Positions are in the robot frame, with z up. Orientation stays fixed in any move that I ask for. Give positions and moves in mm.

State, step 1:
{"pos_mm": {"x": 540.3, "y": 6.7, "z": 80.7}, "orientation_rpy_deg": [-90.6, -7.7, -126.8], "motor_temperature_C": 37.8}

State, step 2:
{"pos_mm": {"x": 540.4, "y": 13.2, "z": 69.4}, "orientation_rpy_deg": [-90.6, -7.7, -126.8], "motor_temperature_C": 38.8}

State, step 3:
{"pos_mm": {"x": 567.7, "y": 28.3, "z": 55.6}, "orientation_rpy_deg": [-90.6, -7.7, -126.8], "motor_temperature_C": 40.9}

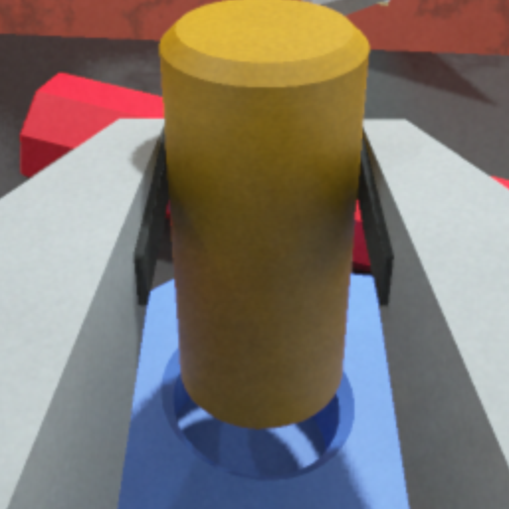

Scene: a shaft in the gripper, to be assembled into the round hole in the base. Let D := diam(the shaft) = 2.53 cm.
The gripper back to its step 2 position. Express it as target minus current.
{"x": -27.3, "y": -15.1, "z": 13.8}

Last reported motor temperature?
40.9 C

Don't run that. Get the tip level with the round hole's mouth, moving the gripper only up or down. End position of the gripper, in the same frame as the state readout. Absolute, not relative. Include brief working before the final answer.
Now at {"x": 567.7, "y": 28.3, "z": 55.6}
Move by {"x": 0.0, "y": 0.0, "z": -3.6}
x: 567.7 + 0.0 = 567.7
y: 28.3 + 0.0 = 28.3
z: 55.6 - 3.6 = 52.0
=> {"x": 567.7, "y": 28.3, "z": 52.0}
